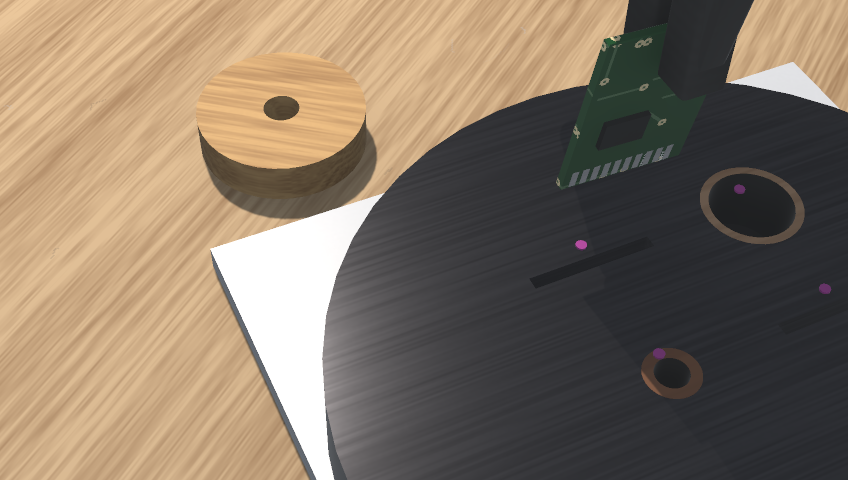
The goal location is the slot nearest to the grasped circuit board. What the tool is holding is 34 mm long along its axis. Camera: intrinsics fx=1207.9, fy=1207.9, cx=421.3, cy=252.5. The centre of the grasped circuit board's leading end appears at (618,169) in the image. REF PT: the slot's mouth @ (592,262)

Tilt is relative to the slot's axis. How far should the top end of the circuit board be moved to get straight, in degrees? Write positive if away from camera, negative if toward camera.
+4.7°
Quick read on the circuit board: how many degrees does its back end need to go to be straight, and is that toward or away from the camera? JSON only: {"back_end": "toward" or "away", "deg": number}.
{"back_end": "away", "deg": 4.7}
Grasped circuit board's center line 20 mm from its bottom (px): (650,89)
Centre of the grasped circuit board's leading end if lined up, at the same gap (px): (605,199)
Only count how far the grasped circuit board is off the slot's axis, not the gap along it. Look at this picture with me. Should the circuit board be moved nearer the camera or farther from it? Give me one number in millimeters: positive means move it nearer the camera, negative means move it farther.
+7.4 mm
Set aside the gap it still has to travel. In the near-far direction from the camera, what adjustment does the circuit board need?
Move it nearer the camera.
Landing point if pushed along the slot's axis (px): (604,232)
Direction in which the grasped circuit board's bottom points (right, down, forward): [-0.11, 0.56, 0.82]
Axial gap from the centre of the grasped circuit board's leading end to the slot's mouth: 15.9 mm
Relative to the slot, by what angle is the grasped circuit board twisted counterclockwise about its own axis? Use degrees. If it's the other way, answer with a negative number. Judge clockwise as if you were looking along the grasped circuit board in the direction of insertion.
-1.0
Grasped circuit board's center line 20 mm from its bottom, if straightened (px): (637,78)
